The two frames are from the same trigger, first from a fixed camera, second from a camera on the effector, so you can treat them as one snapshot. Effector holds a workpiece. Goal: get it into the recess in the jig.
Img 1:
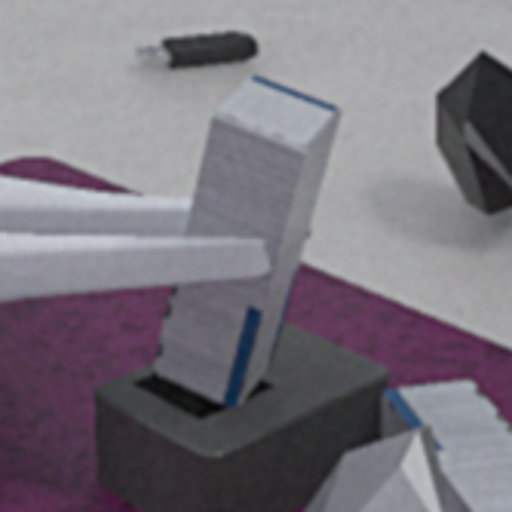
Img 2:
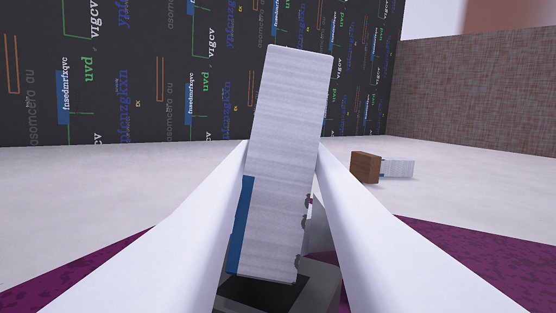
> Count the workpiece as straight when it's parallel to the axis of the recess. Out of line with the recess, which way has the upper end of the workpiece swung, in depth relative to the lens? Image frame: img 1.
Toward the lens
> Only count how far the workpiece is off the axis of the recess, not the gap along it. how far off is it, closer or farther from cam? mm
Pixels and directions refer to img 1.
farther, 0.8 mm
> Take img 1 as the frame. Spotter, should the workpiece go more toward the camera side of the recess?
Yes
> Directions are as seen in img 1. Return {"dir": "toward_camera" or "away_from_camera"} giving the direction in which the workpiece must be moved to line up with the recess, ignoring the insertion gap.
{"dir": "toward_camera"}
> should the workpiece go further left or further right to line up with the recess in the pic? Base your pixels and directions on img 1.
further left
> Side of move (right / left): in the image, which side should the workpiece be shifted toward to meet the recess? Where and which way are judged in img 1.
Left
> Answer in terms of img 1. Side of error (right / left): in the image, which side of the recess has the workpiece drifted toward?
Right
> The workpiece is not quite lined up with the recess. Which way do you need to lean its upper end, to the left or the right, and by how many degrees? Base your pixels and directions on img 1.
To the left, 11.4°
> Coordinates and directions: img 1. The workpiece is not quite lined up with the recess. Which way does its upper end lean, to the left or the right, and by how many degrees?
To the right, 11.4°
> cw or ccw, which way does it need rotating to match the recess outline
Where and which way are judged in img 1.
cw
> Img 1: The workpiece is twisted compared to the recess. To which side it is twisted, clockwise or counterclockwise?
Counterclockwise
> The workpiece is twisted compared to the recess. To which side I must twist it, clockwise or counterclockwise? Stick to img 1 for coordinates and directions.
Clockwise
